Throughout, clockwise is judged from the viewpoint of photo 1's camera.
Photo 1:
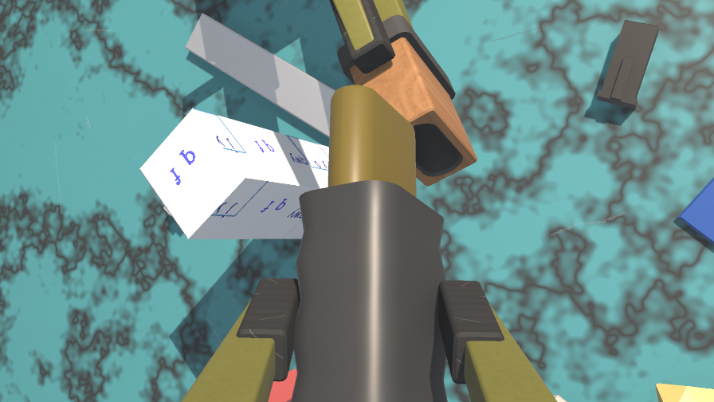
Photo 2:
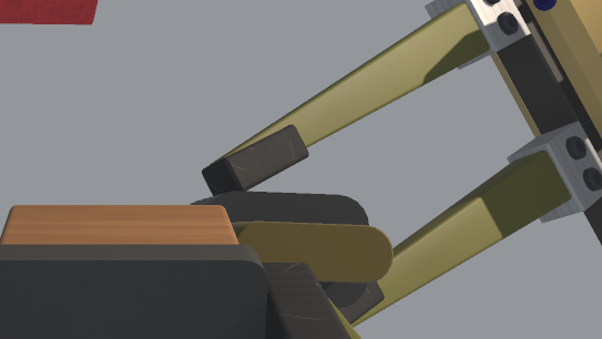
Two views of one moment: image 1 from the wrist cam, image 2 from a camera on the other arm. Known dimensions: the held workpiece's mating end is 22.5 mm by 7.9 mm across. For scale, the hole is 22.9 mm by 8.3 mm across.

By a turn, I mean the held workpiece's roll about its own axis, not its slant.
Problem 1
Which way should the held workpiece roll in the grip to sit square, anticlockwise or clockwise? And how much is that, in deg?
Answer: 29° clockwise
